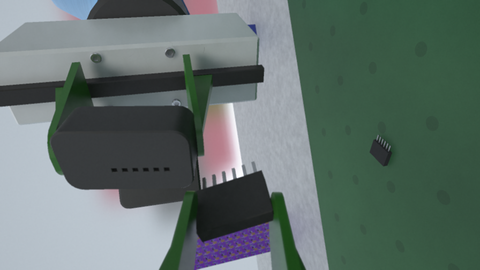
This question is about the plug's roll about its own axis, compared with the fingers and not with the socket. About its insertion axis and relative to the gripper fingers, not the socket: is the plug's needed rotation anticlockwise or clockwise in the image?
clockwise
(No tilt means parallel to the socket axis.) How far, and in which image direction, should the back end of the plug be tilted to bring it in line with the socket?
5° to the left
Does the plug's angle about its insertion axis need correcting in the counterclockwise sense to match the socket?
No.
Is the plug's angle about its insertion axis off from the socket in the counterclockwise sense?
Yes.
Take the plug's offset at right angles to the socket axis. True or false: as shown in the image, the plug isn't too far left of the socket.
True
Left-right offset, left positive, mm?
-28.8 mm
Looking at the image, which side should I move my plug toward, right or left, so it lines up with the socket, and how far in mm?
Left, 28.8 mm
